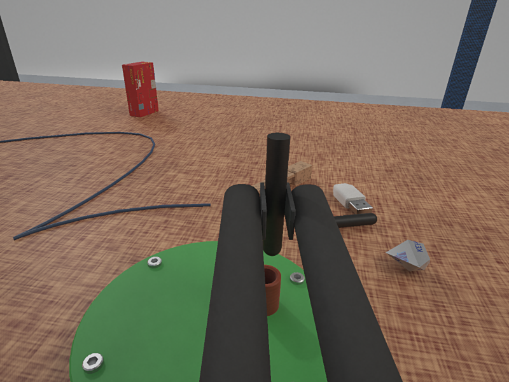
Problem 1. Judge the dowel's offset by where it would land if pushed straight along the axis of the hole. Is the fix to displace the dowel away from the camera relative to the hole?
No

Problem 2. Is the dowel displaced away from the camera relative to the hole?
Yes

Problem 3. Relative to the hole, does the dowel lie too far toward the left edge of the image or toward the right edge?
It lies too far toward the right edge.

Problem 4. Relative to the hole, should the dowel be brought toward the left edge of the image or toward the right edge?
It should be brought toward the left edge.
